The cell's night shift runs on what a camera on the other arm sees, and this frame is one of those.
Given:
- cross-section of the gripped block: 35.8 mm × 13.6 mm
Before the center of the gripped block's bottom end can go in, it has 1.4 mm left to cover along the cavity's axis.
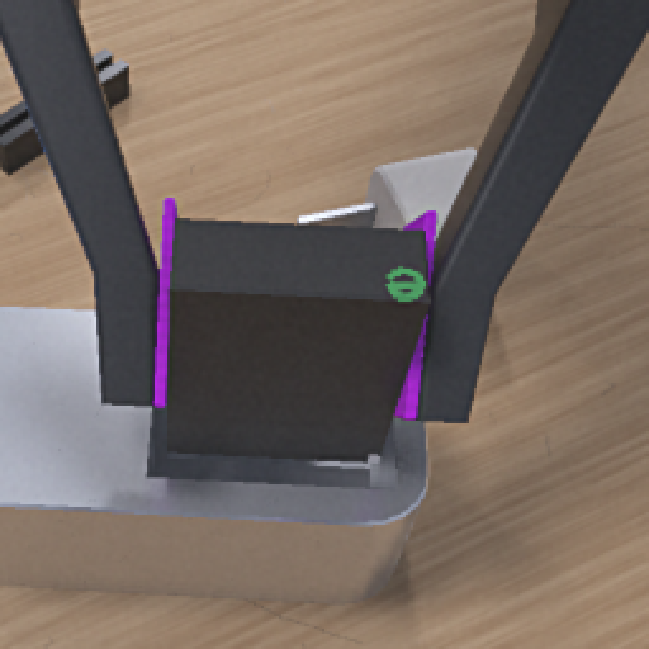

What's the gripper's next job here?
It's lined up and straight, so slide it straight in.
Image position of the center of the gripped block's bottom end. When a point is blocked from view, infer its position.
(272, 427)
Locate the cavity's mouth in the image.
(272, 434)
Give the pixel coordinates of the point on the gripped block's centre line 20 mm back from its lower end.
(285, 350)
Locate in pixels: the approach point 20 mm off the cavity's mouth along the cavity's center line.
(283, 359)
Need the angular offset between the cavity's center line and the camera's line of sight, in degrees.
36
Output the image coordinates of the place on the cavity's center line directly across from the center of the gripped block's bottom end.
(272, 429)
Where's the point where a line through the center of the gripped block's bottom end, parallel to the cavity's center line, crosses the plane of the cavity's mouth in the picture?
(271, 432)
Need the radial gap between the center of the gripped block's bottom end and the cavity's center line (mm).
0.5
